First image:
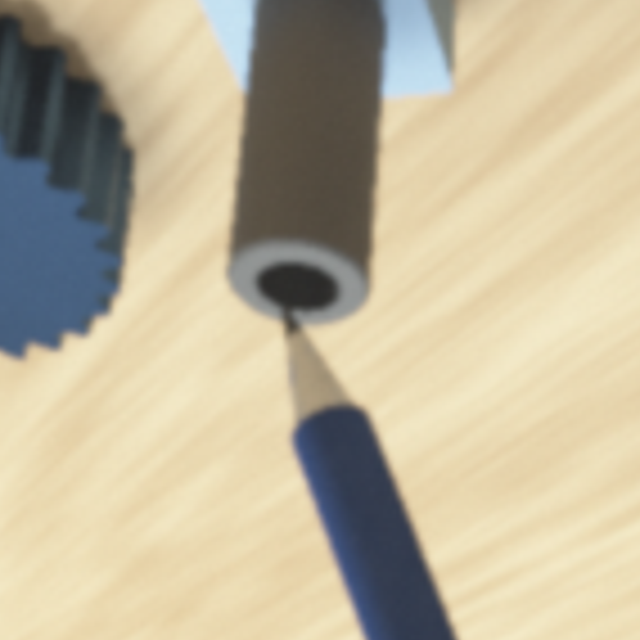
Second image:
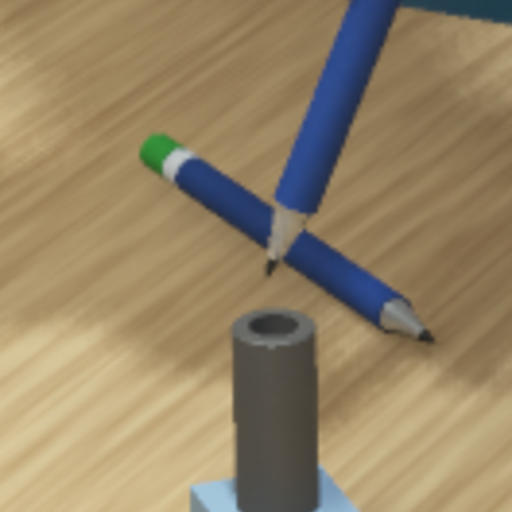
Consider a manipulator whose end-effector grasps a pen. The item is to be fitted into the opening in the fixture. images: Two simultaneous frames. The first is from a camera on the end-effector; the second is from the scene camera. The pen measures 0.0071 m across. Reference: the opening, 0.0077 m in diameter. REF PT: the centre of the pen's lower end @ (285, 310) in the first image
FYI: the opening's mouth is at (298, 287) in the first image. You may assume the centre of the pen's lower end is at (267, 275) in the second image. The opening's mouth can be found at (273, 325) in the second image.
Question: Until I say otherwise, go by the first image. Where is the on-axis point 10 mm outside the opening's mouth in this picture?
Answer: (290, 382)

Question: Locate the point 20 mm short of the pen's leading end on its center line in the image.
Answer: (359, 503)

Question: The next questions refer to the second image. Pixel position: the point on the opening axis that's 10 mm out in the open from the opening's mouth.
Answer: (272, 266)

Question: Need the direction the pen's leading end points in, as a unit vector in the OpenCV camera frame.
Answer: [-0.31, 0.88, 0.35]

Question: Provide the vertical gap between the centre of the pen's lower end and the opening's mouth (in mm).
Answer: 6

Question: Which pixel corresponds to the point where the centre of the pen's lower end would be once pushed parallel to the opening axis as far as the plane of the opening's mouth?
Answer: (268, 311)

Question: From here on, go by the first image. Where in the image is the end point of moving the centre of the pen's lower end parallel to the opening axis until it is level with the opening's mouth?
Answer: (290, 252)

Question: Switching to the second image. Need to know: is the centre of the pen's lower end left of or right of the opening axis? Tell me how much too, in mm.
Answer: 1 mm left

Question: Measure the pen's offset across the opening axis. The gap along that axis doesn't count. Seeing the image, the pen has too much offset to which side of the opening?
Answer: The left

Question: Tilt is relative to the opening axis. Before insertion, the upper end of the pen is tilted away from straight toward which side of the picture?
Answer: Right

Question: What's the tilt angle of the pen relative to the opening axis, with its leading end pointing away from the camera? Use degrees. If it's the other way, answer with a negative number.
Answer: -4

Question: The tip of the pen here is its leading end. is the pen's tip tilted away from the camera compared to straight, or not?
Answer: no

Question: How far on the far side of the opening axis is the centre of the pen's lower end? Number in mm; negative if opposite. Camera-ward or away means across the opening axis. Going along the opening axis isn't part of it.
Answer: 5

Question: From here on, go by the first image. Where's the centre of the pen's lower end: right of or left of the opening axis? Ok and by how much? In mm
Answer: 1 mm left
